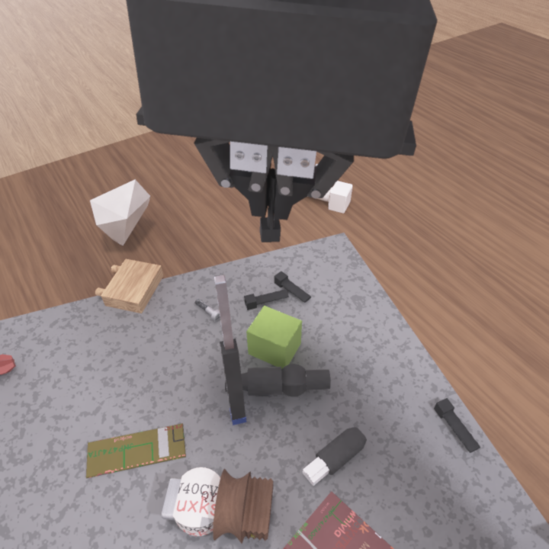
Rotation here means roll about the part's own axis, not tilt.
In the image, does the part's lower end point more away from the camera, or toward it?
Away
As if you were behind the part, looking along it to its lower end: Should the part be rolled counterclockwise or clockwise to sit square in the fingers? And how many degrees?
Clockwise, 13°
